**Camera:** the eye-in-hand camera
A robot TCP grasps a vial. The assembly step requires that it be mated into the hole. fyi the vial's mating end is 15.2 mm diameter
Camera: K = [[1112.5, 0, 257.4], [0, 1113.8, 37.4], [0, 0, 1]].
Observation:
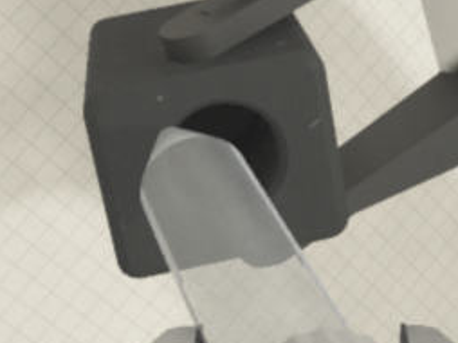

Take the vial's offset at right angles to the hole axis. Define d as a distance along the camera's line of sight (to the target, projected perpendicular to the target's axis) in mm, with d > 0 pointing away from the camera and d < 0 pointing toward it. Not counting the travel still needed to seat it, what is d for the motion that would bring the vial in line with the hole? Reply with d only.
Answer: 7.1
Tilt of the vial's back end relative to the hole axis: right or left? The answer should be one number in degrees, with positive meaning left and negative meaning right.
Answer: -10
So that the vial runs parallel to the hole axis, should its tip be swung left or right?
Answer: right
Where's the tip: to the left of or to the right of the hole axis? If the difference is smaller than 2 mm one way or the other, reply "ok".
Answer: left
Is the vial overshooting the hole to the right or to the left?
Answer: left
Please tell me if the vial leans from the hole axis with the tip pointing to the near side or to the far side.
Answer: near side
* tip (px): (169, 138)
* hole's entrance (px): (224, 160)
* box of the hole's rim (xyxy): [166, 105, 281, 213]
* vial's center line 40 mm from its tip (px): (255, 300)
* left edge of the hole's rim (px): (167, 171)
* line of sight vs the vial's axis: 32°
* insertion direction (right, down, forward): [-0.12, -0.27, 0.95]
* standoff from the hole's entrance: 5.0 mm
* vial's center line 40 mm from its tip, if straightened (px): (185, 266)
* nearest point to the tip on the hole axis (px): (227, 173)
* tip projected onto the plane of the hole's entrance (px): (168, 126)
